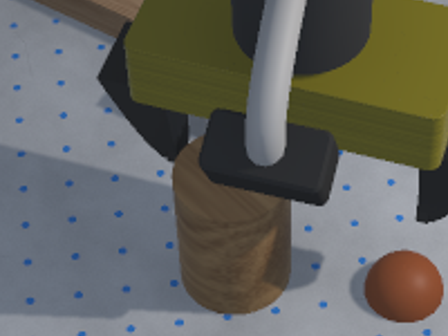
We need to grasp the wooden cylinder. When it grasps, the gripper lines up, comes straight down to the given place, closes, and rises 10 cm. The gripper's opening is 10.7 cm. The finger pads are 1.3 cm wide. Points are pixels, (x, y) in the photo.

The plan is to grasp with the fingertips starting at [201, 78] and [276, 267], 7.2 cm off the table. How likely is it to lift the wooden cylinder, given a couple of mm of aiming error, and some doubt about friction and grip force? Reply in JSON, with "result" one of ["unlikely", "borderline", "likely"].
{"result": "unlikely"}
